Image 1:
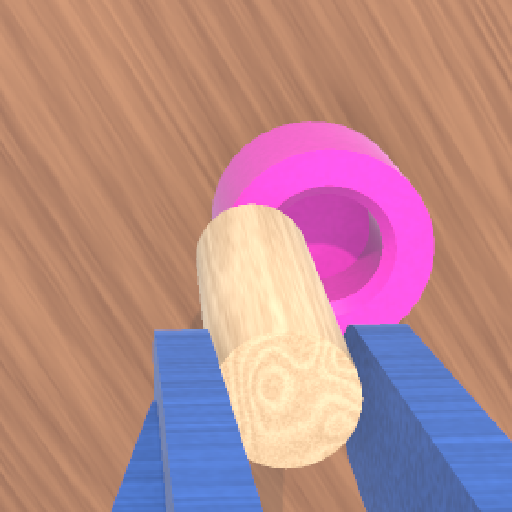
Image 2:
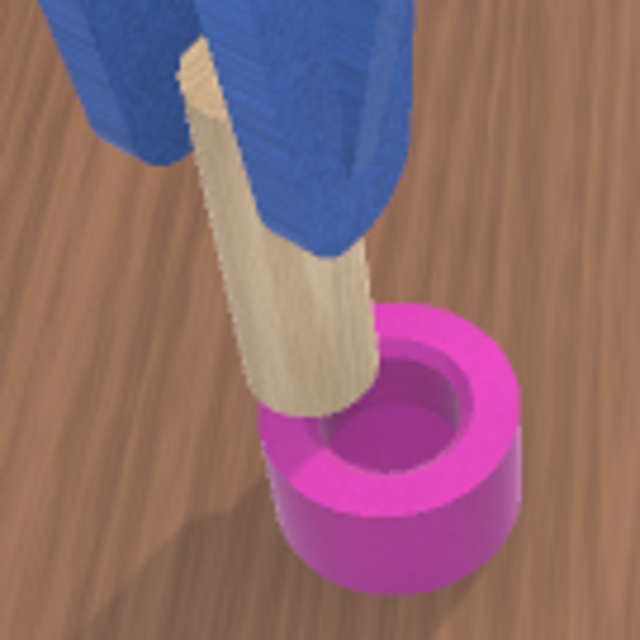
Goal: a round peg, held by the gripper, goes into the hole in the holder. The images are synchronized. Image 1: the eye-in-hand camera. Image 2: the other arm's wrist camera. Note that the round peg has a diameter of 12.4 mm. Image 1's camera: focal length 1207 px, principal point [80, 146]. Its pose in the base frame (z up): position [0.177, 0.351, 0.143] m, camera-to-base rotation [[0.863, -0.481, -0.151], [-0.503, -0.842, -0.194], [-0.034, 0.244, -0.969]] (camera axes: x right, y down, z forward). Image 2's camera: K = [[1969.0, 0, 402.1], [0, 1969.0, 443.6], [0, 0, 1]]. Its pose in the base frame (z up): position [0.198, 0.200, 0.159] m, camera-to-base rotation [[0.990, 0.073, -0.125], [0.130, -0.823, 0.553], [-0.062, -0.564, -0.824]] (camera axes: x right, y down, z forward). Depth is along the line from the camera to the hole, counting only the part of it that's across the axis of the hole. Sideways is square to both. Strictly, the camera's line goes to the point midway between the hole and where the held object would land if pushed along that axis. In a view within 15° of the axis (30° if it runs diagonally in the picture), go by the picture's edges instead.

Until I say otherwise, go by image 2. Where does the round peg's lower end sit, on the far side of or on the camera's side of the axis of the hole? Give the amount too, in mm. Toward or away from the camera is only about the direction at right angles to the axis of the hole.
5.6 mm to the far side
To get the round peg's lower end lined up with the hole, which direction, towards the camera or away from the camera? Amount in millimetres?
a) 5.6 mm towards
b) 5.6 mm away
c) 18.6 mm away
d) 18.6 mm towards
a
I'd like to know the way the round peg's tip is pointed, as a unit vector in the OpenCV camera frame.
[0.07, 0.58, 0.81]
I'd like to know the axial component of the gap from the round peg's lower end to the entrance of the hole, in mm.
0.5
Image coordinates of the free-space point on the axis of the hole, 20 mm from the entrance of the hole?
[371, 264]
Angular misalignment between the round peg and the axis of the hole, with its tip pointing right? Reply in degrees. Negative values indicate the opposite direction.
0
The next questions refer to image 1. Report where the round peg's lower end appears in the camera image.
[251, 257]
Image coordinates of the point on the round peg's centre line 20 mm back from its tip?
[267, 323]
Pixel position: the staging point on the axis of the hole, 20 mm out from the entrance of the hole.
[361, 320]
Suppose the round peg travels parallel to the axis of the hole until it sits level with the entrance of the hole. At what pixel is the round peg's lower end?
[251, 255]
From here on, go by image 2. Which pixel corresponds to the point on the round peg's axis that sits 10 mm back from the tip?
[299, 292]
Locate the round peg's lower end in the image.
[311, 363]
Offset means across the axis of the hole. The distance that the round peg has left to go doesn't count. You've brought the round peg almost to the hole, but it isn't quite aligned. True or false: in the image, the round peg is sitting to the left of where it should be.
True
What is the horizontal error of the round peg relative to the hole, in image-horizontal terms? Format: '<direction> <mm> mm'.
left 6.3 mm
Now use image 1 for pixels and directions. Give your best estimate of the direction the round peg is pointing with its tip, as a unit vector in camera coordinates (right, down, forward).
[0.06, -0.23, 0.97]
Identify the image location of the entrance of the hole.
[327, 252]
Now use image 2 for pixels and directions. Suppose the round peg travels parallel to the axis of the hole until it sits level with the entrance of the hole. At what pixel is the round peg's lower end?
[312, 366]
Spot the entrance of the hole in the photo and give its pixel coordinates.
[388, 405]
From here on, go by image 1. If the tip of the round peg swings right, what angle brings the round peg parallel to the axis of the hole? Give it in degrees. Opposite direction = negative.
-1
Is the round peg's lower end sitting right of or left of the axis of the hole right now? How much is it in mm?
8.0 mm left
